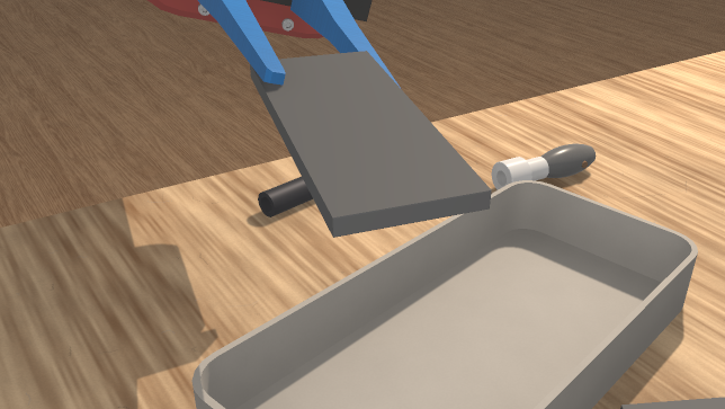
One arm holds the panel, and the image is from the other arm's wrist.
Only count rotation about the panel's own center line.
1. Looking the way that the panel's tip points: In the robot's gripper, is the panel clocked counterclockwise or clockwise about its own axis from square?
clockwise

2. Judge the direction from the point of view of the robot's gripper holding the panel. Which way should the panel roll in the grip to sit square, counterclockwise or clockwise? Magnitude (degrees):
counterclockwise, 15.2°
